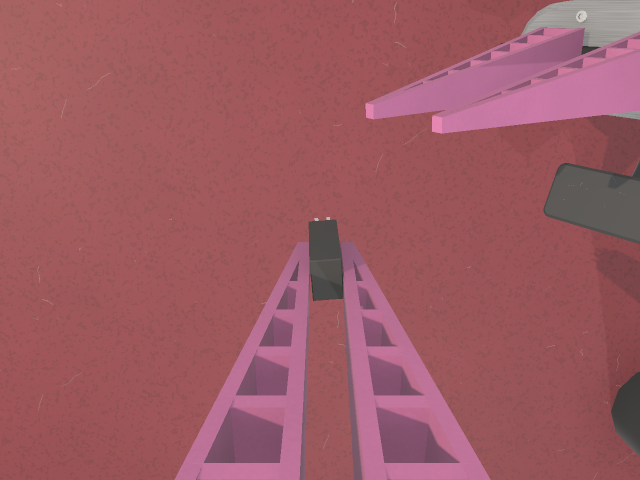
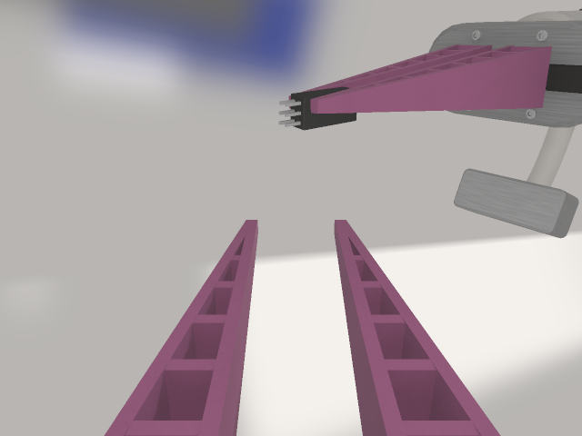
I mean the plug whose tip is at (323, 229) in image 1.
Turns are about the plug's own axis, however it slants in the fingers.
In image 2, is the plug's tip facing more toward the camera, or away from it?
toward
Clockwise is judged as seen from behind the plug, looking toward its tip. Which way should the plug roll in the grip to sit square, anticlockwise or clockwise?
clockwise
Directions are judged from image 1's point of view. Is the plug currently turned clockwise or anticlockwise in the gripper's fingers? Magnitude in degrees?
4° anticlockwise
